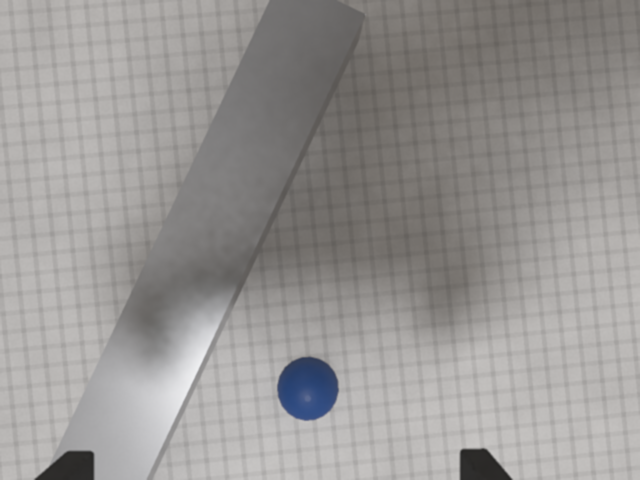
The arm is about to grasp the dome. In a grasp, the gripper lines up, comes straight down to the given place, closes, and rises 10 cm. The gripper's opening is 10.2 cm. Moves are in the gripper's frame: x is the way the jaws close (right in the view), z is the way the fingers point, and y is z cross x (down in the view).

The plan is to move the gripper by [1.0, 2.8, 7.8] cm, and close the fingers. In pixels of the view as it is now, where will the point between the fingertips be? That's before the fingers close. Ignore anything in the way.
[311, 447]

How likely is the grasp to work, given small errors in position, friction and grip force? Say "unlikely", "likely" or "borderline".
unlikely

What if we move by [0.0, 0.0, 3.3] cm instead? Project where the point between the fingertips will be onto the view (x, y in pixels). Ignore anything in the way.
[285, 427]

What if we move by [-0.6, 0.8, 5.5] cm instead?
[274, 423]
